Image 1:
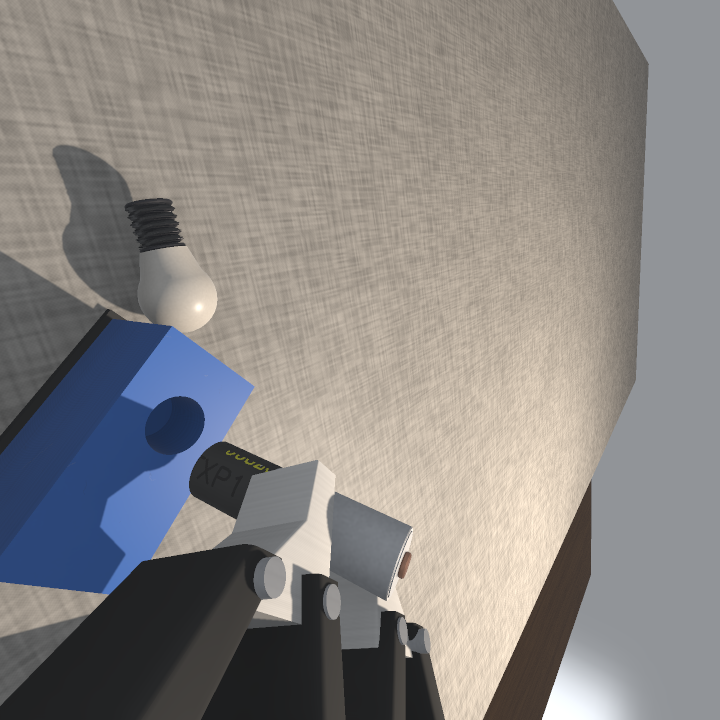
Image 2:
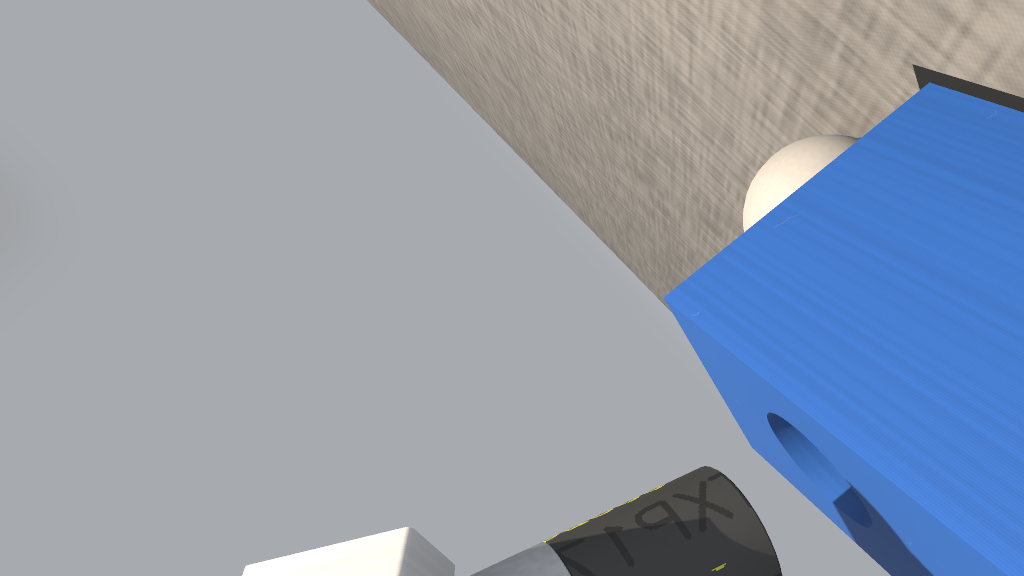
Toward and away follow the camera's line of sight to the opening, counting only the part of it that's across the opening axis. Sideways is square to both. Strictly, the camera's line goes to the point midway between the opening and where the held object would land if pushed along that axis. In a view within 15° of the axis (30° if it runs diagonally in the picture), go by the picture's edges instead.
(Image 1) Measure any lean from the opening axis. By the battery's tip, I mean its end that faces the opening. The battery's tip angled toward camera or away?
toward

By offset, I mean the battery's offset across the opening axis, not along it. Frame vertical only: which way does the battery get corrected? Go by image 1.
Toward the top

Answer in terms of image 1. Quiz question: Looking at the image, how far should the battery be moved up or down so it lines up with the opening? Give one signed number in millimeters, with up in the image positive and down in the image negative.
+5.2 mm

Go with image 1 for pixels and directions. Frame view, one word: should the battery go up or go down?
up

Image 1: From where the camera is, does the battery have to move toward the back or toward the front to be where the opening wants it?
front
